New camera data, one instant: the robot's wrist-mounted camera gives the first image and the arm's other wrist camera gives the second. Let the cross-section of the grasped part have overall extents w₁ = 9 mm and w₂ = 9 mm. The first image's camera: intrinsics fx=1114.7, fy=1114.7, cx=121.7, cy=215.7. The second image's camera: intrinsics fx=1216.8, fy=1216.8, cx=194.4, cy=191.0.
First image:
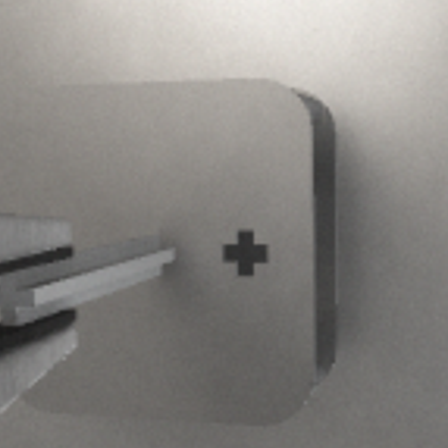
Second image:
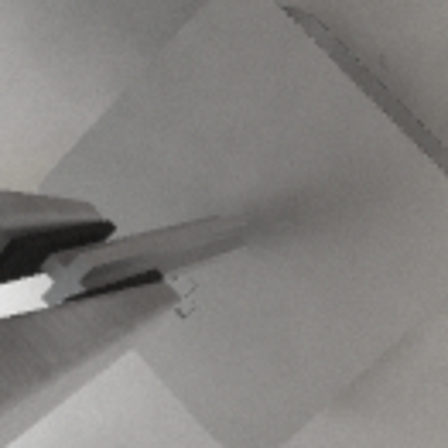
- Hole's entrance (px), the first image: [244, 253]
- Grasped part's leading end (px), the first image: [154, 254]
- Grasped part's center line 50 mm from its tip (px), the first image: [74, 278]
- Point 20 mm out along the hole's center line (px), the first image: [223, 261]
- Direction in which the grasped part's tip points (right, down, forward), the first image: [0.32, -0.05, 0.95]
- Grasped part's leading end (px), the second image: [227, 234]
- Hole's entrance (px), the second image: [173, 294]
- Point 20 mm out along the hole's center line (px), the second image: [139, 308]
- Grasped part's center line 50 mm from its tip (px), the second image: [139, 260]
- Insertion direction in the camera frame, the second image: [0.32, -0.05, 0.95]
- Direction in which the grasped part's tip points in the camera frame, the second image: [0.32, -0.05, 0.95]
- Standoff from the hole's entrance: 0.0052 m
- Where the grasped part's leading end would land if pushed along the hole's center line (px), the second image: [234, 232]
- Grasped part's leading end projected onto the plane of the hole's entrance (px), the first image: [161, 252]
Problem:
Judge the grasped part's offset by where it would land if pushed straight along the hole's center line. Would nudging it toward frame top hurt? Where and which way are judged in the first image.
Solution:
Yes
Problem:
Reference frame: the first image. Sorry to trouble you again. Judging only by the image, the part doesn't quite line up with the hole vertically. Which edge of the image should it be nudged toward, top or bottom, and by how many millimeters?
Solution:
Bottom, 6.1 mm
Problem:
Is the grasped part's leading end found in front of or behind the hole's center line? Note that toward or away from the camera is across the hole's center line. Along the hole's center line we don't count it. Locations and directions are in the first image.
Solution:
Behind
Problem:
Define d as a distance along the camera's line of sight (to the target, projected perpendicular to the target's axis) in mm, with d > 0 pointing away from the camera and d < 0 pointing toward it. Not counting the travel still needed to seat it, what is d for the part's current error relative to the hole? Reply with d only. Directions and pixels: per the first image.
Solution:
18.4
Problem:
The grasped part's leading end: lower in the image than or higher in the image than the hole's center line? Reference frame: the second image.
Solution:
Higher
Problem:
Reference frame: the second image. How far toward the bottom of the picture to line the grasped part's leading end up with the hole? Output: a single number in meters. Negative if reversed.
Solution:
0.0081
